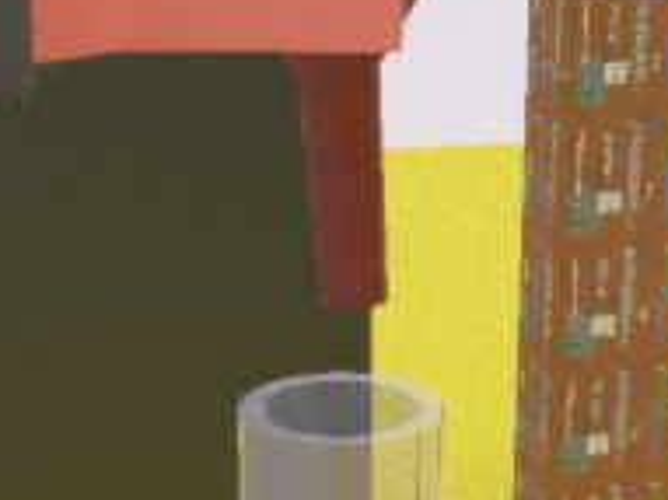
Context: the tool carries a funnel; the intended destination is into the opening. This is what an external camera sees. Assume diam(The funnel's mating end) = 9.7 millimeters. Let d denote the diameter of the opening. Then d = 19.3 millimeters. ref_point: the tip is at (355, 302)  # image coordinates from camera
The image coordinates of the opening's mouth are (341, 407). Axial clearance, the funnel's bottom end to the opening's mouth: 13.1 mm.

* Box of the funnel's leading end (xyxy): [323, 295, 388, 310]
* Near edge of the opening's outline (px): (340, 436)
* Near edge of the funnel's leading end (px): (355, 309)
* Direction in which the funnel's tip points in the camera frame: [0.07, 0.97, 0.24]
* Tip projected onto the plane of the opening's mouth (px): (355, 406)
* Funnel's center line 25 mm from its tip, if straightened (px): (356, 94)
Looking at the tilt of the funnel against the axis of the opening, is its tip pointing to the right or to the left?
Right
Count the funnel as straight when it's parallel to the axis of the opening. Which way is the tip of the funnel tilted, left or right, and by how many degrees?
Right, 4 degrees
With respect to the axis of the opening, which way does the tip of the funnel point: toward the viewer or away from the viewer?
Toward
